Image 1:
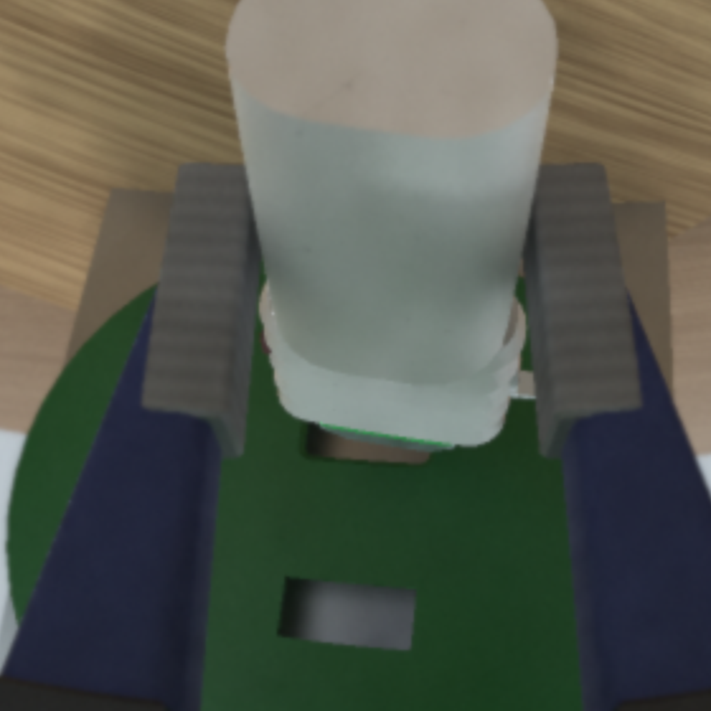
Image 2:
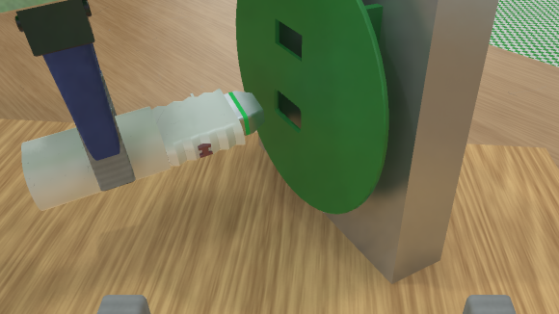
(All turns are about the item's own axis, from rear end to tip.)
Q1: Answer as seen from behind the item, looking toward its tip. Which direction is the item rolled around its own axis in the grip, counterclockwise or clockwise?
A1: clockwise
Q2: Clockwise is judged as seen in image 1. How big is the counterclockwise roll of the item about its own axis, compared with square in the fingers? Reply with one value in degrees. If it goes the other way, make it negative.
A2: -10.0
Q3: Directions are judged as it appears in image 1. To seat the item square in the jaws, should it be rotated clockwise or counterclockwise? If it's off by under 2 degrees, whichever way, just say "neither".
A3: counterclockwise
